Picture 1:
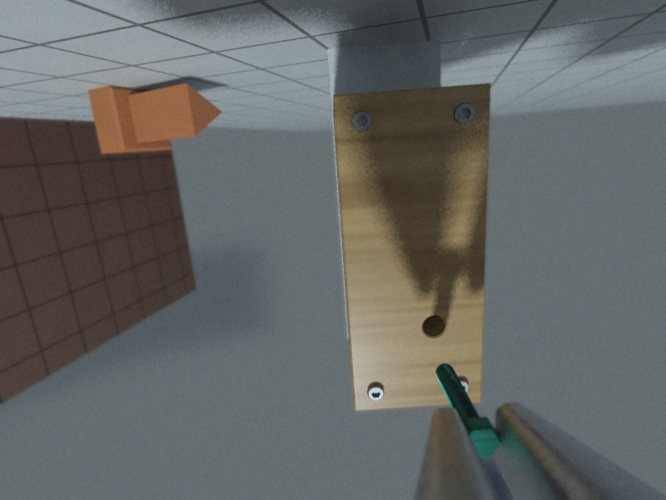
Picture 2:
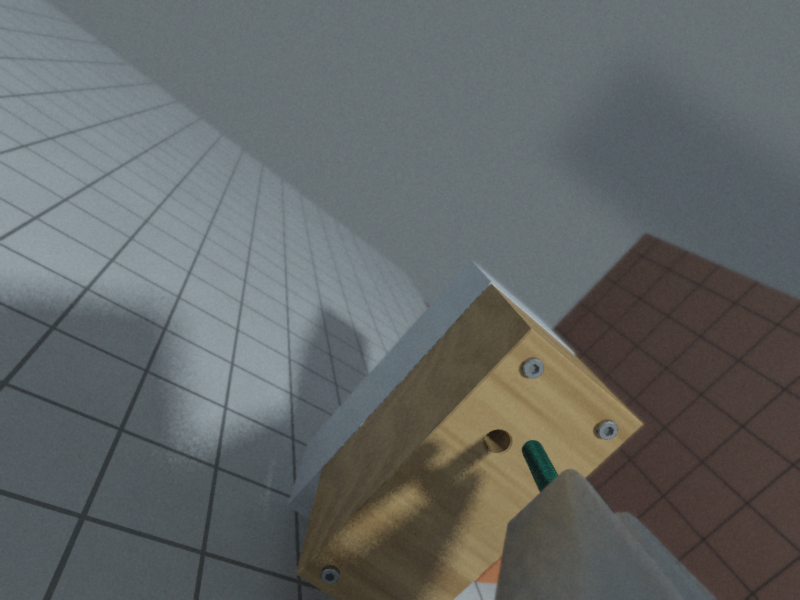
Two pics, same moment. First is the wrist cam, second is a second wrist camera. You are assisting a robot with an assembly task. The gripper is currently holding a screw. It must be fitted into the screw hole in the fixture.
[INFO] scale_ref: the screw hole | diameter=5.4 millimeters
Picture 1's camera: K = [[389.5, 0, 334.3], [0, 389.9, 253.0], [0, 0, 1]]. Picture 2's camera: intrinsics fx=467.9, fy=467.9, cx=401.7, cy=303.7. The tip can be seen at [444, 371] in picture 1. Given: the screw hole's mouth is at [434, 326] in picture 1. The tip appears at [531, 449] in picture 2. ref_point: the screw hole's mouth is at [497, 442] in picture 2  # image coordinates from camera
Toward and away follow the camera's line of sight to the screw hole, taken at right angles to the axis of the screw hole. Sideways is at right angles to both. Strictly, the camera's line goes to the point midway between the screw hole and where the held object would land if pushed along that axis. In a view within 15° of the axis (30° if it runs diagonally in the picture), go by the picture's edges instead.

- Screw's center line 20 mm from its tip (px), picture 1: [477, 436]
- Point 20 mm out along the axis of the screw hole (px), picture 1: [461, 374]
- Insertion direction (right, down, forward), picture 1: [-0.01, -0.26, 0.96]
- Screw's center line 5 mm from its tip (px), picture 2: [540, 465]
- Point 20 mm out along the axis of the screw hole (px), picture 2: [523, 510]
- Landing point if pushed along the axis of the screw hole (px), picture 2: [518, 422]
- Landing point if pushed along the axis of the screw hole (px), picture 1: [433, 349]
